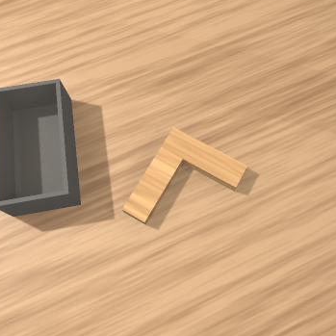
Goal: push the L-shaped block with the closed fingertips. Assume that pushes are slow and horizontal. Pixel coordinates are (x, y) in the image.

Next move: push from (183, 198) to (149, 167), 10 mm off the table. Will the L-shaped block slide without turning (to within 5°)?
No.
